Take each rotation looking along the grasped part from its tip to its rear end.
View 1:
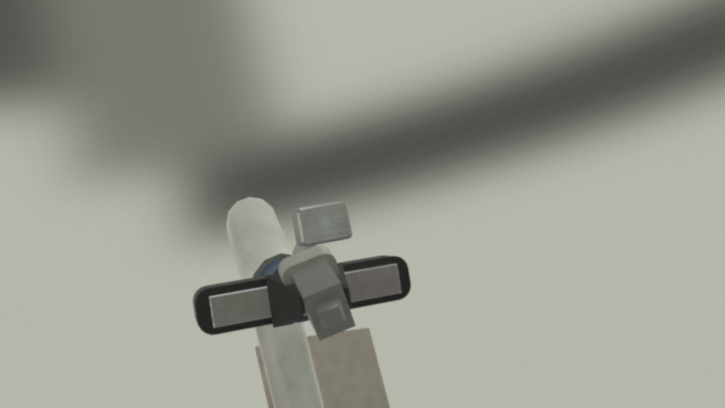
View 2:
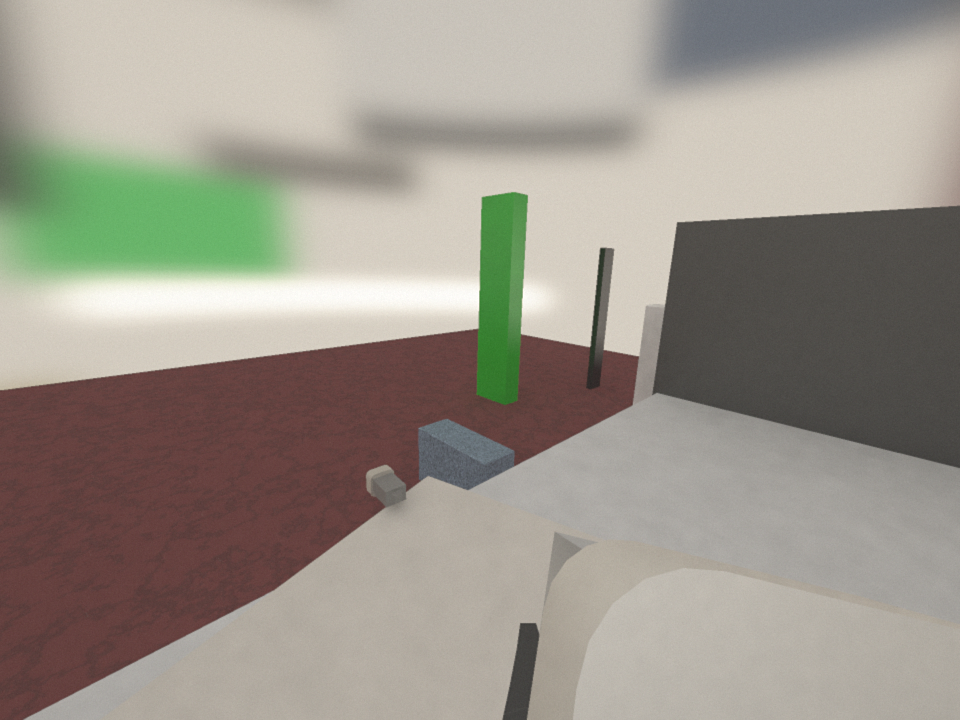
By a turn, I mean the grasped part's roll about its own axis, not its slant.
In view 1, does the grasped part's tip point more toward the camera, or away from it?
toward
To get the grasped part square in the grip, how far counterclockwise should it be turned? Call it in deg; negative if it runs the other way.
-14
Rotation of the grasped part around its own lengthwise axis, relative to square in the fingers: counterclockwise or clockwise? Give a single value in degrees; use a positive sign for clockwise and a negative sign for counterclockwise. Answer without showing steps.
-14
